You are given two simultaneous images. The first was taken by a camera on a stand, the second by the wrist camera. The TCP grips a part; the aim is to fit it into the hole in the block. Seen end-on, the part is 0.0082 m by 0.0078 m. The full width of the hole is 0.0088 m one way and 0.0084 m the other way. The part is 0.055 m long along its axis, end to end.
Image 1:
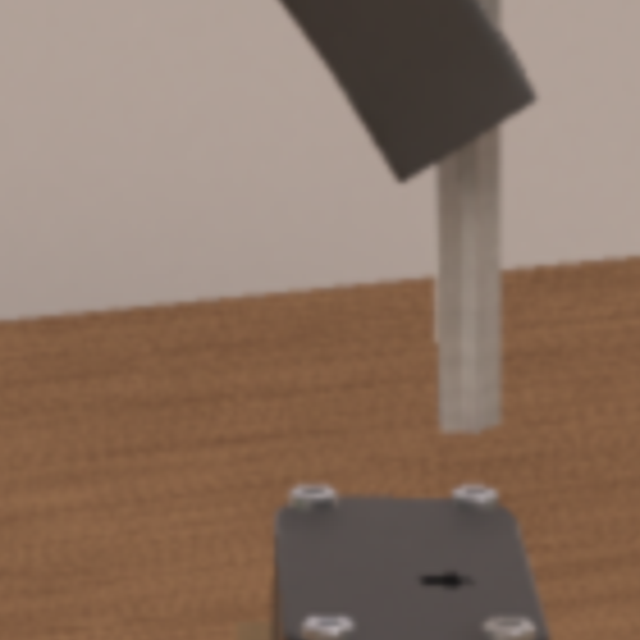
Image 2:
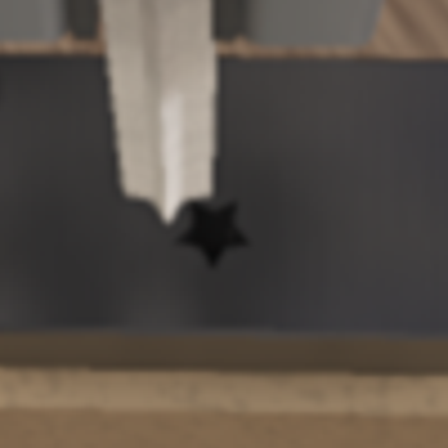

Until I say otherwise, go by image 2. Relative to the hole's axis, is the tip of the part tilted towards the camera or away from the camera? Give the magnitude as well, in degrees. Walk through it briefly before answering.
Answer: If it were straight, the part would be seen about 20° from end-on
It's seen about 22° from end-on
Its upper end leans 22 - 20 = 2° away from the camera, so its tip points towards the camera
So: Towards, 2 degrees
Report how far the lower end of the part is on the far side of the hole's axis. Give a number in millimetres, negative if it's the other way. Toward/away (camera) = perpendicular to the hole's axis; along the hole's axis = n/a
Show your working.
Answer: Image 2: tip at (167, 180), hole at (213, 231)
Image 1: tip at (466, 426), hole at (444, 580)
Let g be the gap along the axis, d the offset away from image 2's camera, and s the offset to the right in image 2
s ≈ -5.2 mm
In image 2 it looks 4.2 mm out along the axis: 0.31 g + 0.95 d + 0.05 s = 4.2
In image 1 it looks 19.6 mm out along the axis: 0.97 g + 0.01 d + 0.25 s = 19.6
Solving: g = 21.6 mm, d = -2.3 mm
So: -2.3
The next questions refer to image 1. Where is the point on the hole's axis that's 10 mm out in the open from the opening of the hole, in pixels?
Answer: (446, 505)
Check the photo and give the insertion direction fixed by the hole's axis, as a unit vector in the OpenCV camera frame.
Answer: [-0.01, 0.94, 0.33]
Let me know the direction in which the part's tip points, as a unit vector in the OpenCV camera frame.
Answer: [0.02, 0.93, 0.36]
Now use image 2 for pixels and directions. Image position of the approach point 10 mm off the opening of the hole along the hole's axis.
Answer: (217, 201)
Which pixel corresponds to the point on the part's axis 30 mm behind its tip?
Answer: (161, 30)
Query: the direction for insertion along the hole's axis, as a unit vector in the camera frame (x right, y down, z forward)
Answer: [0.01, 0.19, 0.98]
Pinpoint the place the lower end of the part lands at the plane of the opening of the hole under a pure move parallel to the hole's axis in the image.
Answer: (164, 247)
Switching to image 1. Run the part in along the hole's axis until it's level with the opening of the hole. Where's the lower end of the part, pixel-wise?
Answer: (462, 591)
